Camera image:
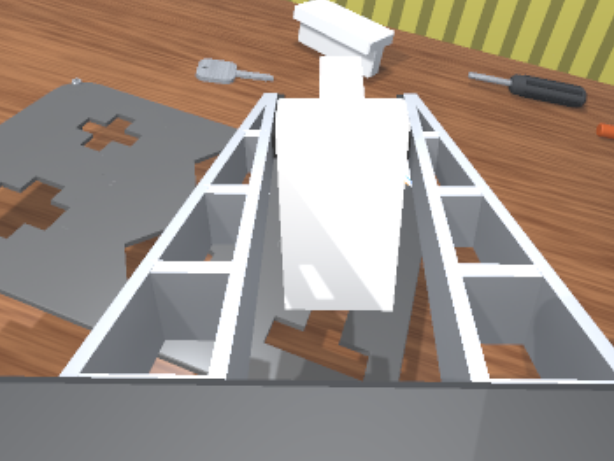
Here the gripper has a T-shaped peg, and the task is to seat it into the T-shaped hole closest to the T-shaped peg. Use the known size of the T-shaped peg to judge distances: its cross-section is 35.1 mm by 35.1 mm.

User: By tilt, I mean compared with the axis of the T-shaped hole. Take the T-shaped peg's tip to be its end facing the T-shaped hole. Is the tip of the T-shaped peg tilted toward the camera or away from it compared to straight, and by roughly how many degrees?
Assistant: Away from the camera, 4°
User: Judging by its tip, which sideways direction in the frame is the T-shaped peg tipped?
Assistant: Right
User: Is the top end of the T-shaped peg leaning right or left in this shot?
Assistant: Left.
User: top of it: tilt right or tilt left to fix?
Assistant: right
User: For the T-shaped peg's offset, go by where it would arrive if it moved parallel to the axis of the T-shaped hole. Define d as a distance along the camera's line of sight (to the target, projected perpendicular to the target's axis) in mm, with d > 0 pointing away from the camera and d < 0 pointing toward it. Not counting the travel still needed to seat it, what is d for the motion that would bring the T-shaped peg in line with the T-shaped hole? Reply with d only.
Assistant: -5.3
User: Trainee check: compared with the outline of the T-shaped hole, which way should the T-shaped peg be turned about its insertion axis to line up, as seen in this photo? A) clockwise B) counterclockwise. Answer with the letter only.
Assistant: A
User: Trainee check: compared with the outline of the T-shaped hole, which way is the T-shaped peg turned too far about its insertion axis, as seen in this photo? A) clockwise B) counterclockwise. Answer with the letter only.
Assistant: B
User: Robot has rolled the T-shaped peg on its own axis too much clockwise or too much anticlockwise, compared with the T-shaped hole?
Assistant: anticlockwise
